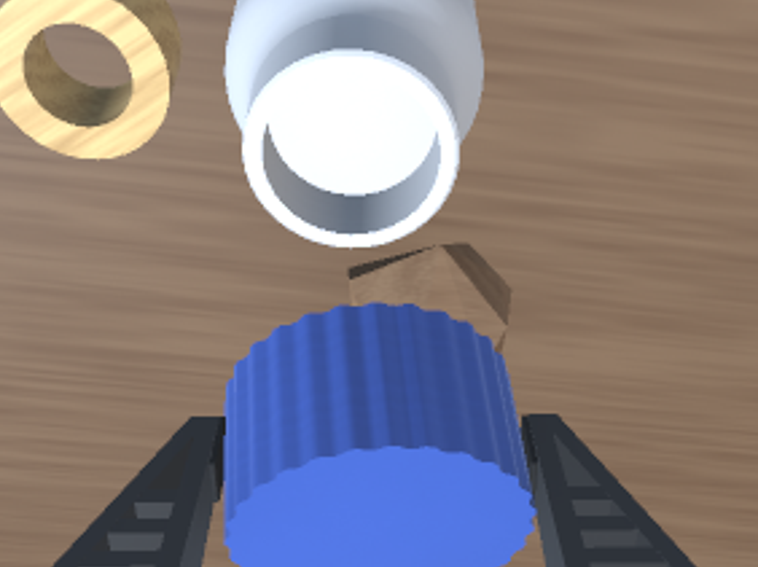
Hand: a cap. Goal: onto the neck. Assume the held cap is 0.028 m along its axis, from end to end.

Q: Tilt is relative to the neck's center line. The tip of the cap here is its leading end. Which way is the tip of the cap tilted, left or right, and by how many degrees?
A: Left, 5 degrees

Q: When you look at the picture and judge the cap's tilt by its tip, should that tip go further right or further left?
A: The tip should go further right.

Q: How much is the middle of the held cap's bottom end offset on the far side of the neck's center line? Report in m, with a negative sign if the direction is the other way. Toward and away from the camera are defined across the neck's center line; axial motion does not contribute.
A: +0.0155

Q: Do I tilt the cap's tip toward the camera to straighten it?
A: No.
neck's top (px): (351, 158)
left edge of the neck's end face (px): (246, 154)
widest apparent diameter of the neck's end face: 209 px
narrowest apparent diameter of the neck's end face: 189 px
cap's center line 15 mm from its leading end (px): (374, 468)
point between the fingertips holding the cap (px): (374, 433)
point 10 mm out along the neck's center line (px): (350, 182)
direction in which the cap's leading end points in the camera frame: [-0.09, -0.81, 0.58]
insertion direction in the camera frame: [0.00, -0.70, 0.71]
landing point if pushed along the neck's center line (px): (370, 222)
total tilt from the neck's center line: 11°
